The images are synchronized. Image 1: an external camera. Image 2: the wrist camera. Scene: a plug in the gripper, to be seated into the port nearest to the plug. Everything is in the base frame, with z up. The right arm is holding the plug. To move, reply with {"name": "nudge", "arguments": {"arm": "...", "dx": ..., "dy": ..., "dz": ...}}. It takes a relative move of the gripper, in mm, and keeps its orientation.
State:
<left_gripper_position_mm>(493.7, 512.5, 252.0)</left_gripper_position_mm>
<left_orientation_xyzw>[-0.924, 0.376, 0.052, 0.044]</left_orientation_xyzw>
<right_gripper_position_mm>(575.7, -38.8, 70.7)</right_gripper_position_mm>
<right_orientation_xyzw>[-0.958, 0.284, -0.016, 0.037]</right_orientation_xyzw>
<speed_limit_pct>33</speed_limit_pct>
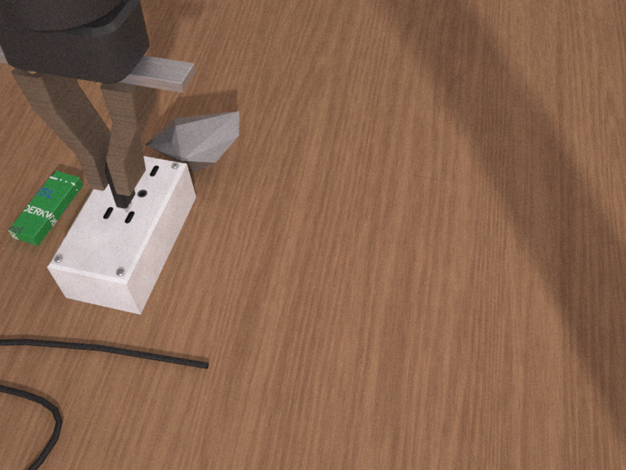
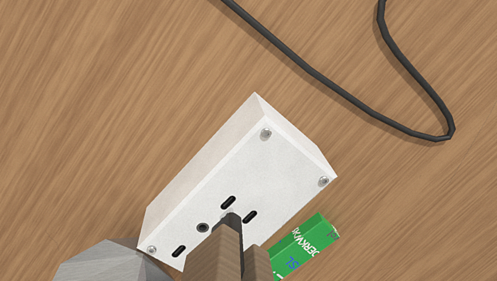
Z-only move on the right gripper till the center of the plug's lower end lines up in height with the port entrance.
{"name": "nudge", "arguments": {"arm": "right", "dx": 0.0, "dy": 0.0, "dz": -9.3}}
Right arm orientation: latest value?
[-0.958, 0.284, -0.016, 0.037]
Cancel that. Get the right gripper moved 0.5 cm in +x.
{"name": "nudge", "arguments": {"arm": "right", "dx": 5.0, "dy": 0.0, "dz": 0.0}}
